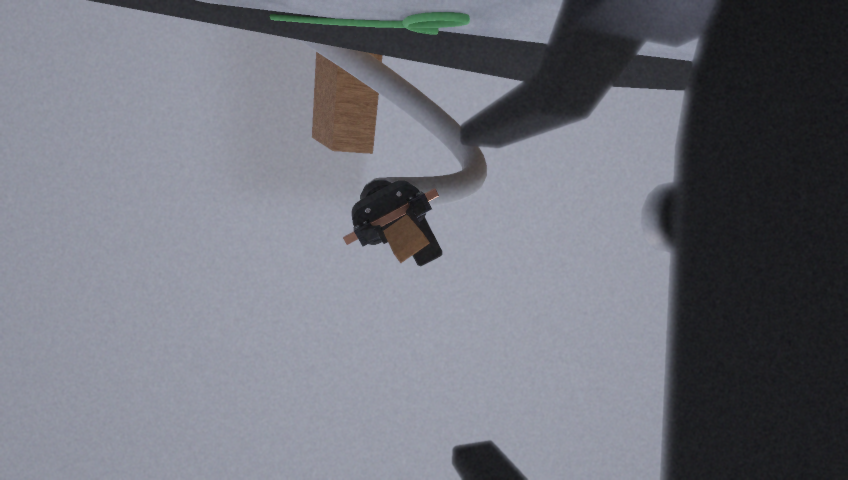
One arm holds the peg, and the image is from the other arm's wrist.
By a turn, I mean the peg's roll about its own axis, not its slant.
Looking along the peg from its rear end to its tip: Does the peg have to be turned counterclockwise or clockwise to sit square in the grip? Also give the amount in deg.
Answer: 7° counterclockwise

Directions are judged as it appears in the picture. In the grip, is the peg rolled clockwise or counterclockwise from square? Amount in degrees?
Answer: 7° counterclockwise

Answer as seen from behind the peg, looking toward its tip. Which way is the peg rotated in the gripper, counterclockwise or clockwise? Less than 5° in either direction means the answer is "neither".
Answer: clockwise

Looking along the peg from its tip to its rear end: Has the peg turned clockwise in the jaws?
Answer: no
